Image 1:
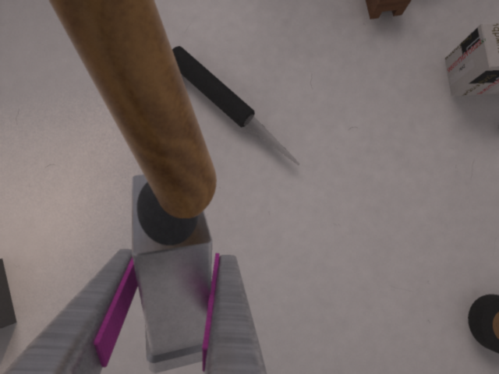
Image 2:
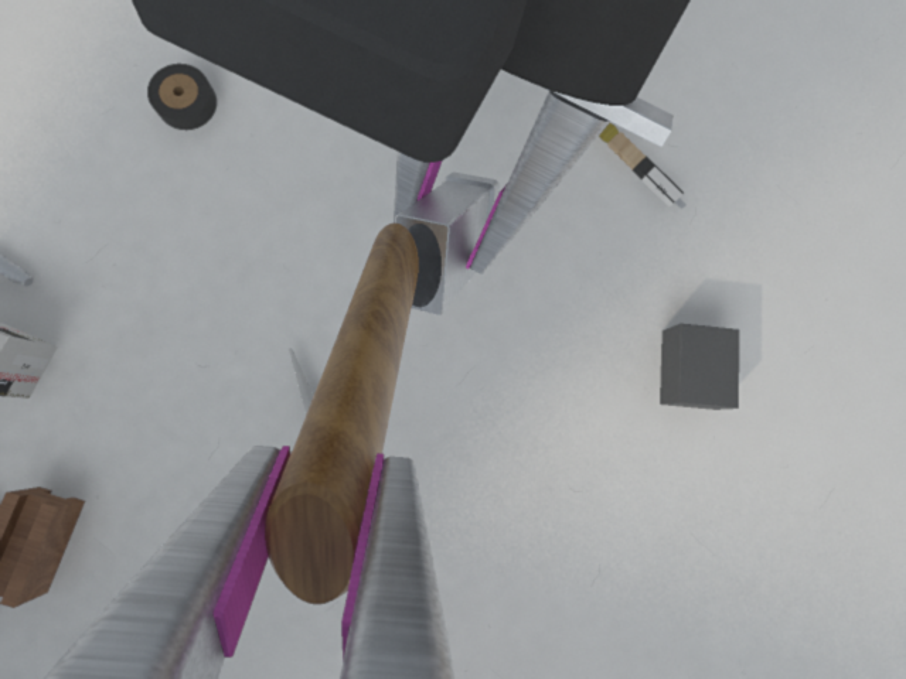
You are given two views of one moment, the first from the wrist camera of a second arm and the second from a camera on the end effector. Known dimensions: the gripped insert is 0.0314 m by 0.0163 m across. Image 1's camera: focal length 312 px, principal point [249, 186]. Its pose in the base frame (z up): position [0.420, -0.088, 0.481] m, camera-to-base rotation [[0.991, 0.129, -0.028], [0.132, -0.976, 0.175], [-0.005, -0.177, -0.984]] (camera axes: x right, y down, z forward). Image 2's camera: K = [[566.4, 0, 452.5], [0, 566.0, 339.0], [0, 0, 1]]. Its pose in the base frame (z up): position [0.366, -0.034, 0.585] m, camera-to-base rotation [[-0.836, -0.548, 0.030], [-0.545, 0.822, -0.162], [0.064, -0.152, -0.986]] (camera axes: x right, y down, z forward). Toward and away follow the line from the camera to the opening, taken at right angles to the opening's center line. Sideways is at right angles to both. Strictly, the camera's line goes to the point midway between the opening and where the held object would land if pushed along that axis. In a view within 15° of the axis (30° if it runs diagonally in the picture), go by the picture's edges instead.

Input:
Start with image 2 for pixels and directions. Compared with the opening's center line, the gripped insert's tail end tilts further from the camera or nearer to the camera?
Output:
nearer

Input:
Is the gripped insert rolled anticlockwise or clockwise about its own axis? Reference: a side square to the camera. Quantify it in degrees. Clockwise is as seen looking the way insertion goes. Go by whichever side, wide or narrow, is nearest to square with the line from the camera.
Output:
anticlockwise, 12°

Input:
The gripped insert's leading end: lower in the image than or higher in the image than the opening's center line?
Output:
higher

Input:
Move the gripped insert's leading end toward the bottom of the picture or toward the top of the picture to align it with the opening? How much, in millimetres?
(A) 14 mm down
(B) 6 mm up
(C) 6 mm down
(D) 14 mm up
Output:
C

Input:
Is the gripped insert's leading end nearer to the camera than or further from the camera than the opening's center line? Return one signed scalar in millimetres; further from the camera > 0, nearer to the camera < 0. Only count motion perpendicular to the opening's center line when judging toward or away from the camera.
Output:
1

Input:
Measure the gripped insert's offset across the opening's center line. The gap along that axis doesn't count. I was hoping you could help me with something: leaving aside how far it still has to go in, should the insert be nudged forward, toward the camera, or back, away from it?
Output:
forward

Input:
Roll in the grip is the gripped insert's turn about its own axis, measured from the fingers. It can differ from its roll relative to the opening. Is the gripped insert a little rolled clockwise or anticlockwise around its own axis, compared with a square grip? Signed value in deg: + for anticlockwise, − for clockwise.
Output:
-1

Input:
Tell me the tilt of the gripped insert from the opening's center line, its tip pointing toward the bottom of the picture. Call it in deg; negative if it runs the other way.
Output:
-14

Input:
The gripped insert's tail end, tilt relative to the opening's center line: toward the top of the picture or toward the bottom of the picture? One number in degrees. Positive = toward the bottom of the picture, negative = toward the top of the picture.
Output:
14
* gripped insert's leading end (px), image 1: [186, 181]
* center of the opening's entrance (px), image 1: [167, 205]
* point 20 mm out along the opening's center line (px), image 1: [162, 142]
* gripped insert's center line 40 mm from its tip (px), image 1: [113, 17]
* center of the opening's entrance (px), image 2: [419, 267]
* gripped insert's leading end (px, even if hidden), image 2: [394, 265]
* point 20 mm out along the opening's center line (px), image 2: [395, 289]
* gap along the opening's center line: 10 mm
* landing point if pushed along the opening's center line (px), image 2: [405, 256]
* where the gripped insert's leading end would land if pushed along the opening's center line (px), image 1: [187, 209]

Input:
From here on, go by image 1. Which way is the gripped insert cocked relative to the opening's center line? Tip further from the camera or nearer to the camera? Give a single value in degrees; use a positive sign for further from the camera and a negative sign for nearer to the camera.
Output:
0
